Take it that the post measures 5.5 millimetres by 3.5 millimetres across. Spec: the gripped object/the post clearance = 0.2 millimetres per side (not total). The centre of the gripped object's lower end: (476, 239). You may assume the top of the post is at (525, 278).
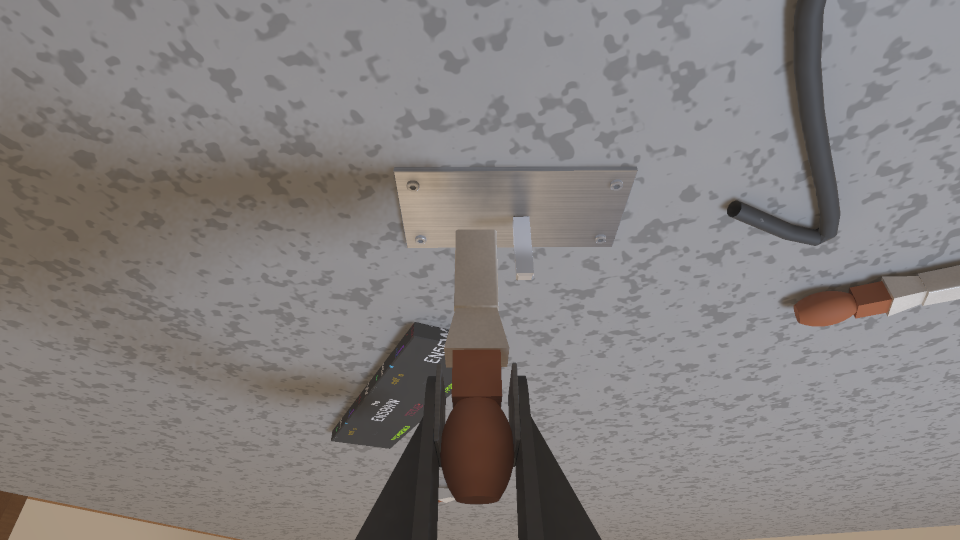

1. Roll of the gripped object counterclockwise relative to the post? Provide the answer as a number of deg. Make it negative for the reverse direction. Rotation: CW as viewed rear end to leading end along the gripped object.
0
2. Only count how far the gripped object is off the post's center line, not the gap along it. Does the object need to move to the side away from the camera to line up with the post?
Yes
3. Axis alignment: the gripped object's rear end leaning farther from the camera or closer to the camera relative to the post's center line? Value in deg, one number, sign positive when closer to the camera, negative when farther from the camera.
0
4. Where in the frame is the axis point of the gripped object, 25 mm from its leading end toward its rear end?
(476, 315)
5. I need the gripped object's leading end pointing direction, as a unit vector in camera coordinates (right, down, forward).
[-0.01, -0.81, 0.58]
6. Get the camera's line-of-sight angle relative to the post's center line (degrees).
56
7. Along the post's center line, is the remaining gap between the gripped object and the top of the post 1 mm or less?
Yes
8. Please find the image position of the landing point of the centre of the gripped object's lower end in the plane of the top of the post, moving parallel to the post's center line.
(476, 238)
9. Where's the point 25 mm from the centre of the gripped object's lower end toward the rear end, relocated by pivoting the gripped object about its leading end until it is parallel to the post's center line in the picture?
(476, 315)
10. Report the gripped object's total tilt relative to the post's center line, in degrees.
0
